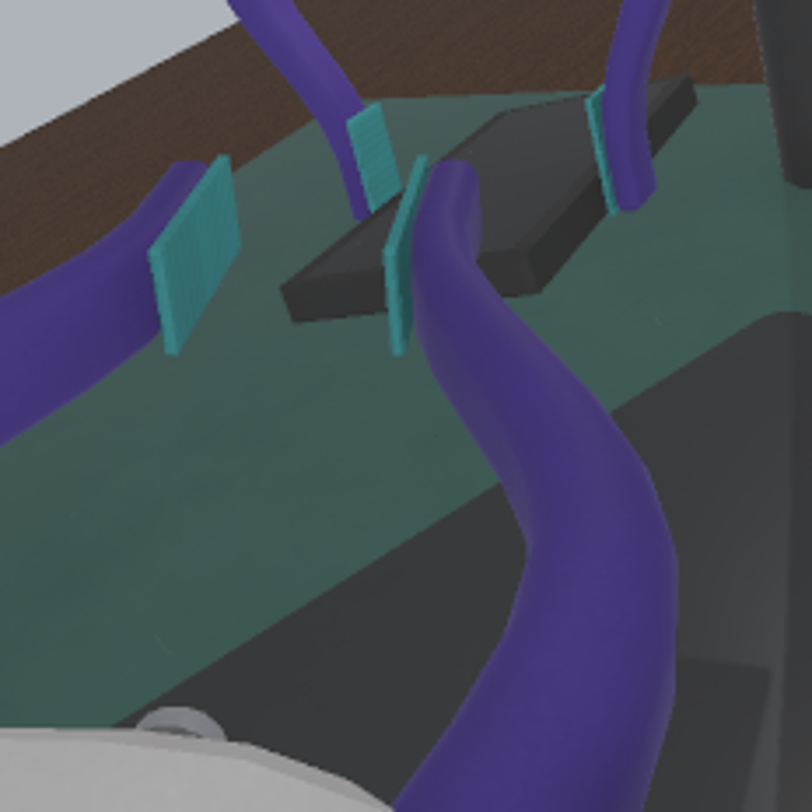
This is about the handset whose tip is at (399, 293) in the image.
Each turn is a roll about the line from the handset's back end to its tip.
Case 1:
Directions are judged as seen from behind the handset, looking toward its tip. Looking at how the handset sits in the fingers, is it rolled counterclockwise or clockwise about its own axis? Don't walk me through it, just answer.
clockwise
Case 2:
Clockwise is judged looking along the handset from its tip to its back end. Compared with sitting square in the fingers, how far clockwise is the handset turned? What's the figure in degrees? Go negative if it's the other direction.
-5
